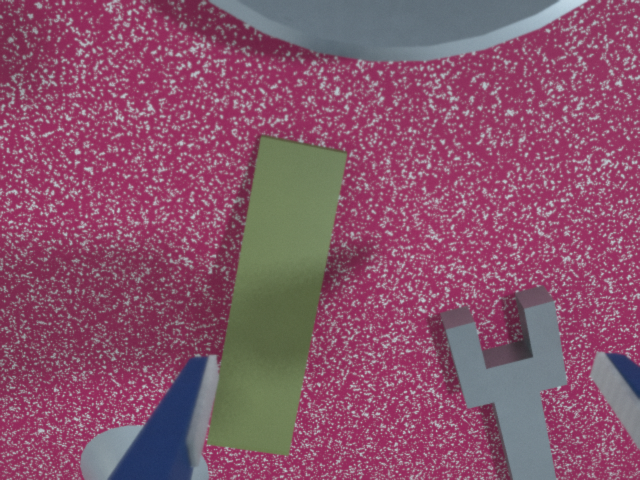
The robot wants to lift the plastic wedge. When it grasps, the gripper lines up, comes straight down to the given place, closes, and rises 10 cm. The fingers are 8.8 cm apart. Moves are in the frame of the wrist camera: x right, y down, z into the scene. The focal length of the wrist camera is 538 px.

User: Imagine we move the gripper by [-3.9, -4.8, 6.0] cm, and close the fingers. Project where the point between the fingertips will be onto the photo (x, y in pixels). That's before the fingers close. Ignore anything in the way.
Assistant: [265, 186]

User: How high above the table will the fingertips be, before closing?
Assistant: 1.4 cm

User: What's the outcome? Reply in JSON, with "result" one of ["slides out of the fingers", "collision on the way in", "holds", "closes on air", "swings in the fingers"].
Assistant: {"result": "closes on air"}
